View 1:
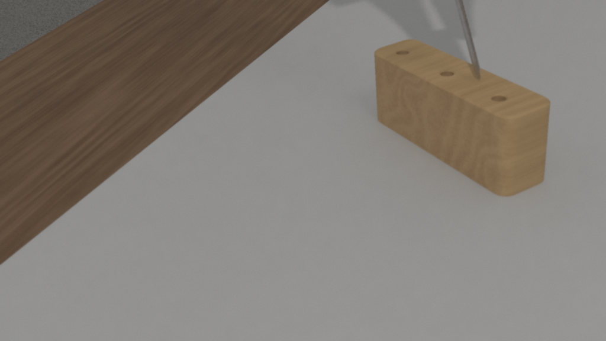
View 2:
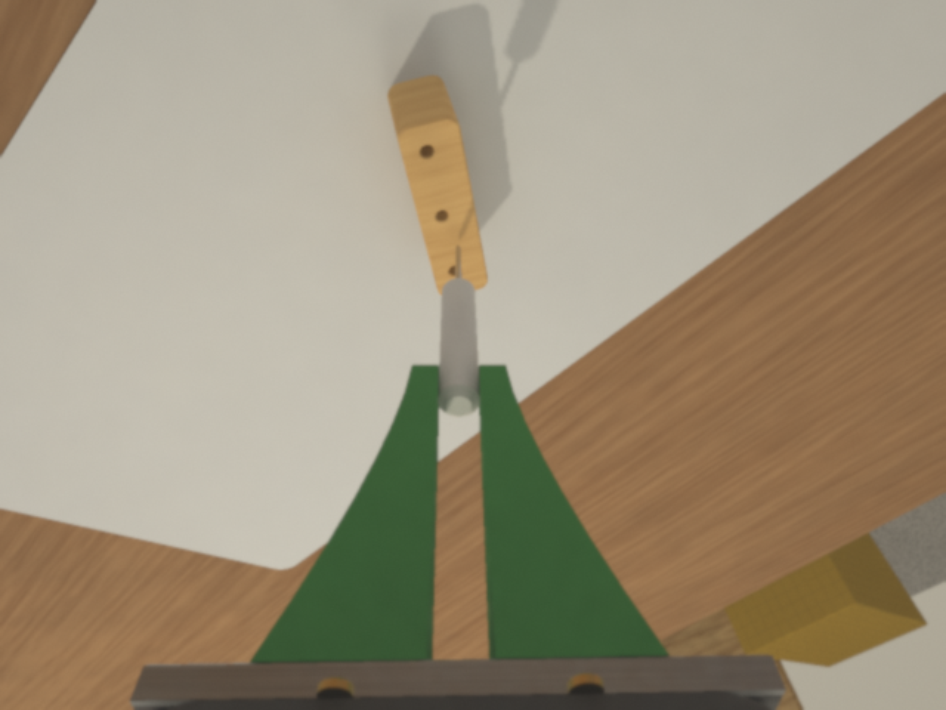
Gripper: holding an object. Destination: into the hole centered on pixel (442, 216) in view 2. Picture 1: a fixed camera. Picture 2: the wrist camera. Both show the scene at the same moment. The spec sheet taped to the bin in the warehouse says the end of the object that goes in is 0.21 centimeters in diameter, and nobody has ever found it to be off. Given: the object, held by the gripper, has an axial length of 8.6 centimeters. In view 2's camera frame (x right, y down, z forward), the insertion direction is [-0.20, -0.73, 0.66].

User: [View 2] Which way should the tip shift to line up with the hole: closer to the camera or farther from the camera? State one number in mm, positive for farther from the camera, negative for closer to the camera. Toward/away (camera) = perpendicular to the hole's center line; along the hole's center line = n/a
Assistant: -12.2
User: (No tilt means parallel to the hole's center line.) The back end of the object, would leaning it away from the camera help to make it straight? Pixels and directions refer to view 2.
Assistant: Yes
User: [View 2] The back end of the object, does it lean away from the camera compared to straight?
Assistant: No
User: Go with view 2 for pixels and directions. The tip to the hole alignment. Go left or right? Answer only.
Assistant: left
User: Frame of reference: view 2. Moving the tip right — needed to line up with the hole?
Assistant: no
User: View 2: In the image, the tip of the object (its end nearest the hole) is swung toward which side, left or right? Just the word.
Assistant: right
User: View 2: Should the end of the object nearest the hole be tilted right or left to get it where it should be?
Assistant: left
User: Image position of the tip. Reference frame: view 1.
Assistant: [479, 78]
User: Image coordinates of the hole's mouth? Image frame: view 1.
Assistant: [447, 73]
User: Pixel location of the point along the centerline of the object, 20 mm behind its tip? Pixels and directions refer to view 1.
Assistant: [463, 17]
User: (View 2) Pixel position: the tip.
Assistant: [458, 244]
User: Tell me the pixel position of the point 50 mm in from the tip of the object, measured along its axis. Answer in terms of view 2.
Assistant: [458, 324]
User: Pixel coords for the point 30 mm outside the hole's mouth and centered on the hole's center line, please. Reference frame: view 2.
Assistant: [459, 276]
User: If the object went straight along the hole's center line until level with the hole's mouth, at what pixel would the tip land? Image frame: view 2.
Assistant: [457, 242]
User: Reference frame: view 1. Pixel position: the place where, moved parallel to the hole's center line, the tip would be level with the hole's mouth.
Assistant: [479, 82]
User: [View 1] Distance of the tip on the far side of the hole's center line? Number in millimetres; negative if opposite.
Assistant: -7.3
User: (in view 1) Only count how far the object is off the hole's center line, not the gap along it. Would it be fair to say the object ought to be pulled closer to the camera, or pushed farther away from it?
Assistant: pushed
